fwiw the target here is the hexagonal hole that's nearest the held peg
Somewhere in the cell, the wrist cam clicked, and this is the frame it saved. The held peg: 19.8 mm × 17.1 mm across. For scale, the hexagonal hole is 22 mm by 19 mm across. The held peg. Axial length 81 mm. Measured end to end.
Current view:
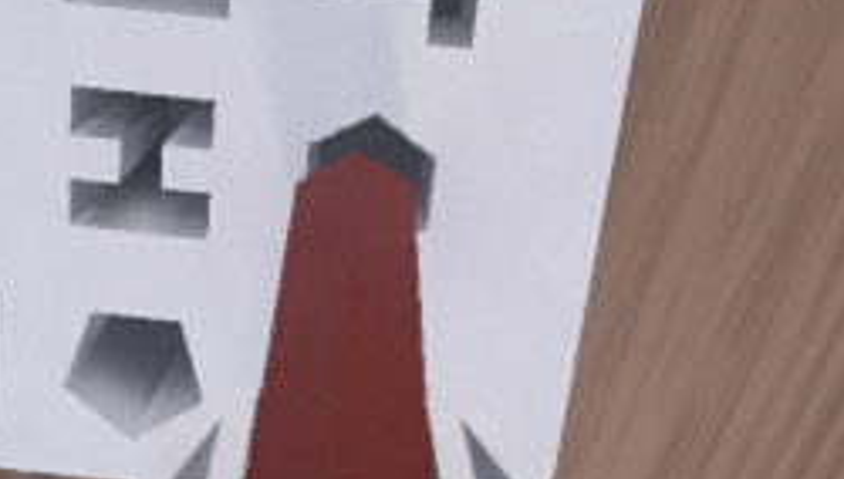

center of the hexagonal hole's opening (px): (368, 189)
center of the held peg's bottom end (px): (354, 215)
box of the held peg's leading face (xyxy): [296, 154, 413, 271]
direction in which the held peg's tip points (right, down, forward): [0.03, -0.50, 0.86]
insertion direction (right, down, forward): [0.05, -0.38, 0.92]
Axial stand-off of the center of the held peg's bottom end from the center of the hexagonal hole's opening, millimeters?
Hard to tell from nearly end-on: probably 0 to 17 mm. A look from the side would help.
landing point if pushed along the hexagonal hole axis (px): (356, 205)
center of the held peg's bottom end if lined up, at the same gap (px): (367, 197)
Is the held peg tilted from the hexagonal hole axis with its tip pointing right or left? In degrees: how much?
left, 1°
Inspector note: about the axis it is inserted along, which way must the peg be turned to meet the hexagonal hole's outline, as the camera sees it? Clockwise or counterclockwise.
clockwise
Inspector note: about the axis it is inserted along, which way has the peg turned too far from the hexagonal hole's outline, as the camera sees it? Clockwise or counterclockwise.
counterclockwise
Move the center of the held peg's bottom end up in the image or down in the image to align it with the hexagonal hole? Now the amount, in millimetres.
up, 2.6 mm
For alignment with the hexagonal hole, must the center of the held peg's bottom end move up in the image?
yes
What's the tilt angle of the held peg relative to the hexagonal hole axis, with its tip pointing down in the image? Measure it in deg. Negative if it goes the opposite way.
-8
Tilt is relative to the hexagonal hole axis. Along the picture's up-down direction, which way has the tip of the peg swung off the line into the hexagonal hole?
Upward
